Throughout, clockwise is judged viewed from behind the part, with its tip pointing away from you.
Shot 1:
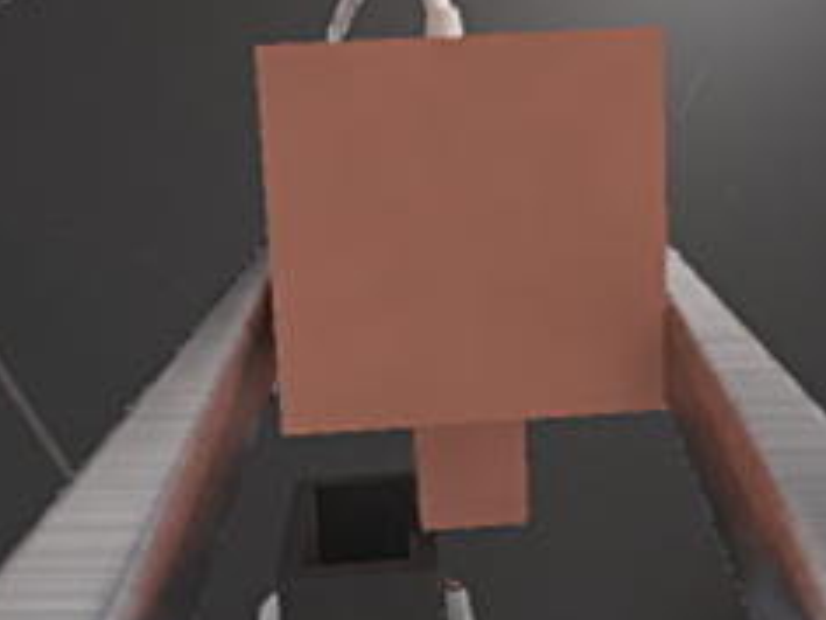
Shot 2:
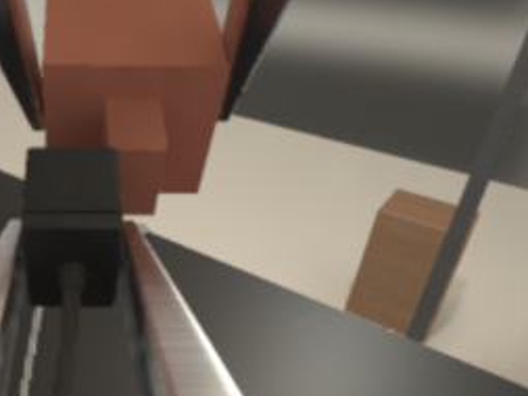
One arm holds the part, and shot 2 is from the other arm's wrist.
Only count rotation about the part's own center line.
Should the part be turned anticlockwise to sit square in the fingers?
no
